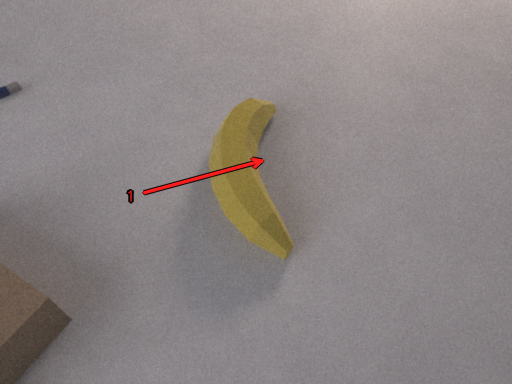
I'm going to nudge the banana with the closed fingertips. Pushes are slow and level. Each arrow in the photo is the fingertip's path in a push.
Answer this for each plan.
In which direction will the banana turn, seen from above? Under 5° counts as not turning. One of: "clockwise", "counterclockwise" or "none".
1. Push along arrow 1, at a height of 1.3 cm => counterclockwise
